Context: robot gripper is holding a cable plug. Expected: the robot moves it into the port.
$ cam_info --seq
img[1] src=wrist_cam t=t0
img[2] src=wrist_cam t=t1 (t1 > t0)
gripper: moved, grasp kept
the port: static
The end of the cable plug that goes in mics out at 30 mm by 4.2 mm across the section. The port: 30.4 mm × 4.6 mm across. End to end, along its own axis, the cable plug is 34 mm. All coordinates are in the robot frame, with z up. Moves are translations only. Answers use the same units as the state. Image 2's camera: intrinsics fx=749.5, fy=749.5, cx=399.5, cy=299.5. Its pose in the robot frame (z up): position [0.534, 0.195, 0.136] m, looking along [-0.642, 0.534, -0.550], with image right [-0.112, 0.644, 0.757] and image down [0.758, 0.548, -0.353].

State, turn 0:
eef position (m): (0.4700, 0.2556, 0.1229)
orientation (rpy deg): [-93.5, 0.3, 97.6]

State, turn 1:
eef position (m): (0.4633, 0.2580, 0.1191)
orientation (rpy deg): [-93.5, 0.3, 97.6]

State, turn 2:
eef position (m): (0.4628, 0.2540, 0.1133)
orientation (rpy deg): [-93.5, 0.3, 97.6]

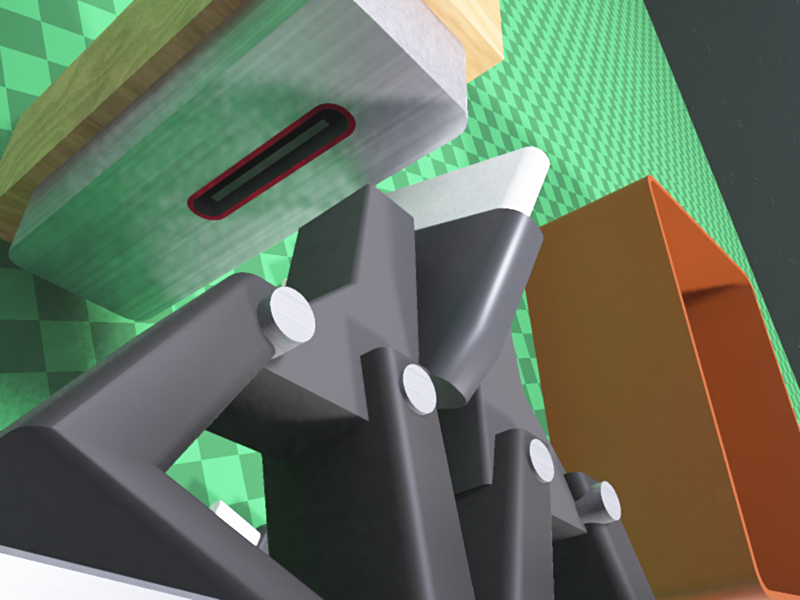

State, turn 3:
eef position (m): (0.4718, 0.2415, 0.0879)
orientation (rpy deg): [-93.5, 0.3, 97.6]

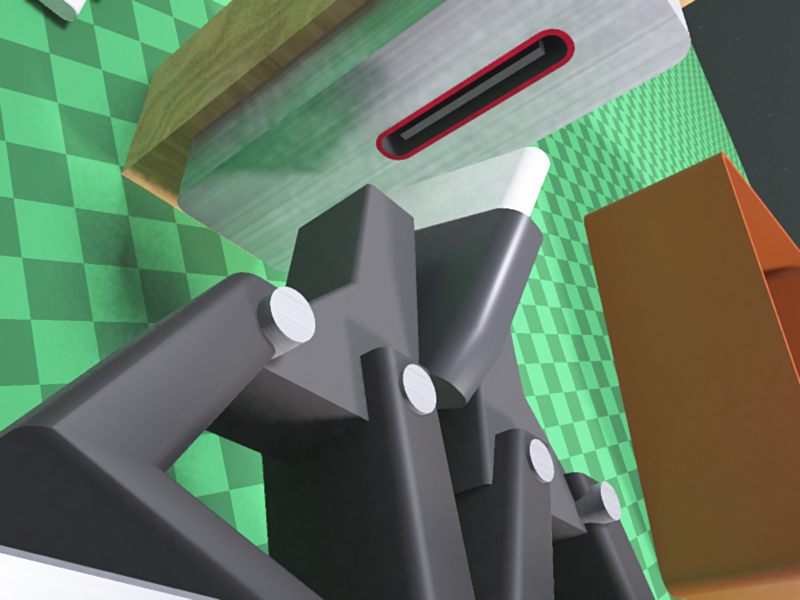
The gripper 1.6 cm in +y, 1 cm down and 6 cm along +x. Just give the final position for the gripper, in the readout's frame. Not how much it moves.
(0.5318, 0.2575, 0.0779)

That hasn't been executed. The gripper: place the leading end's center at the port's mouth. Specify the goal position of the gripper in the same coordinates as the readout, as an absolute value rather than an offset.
(0.4605, 0.2380, 0.0923)
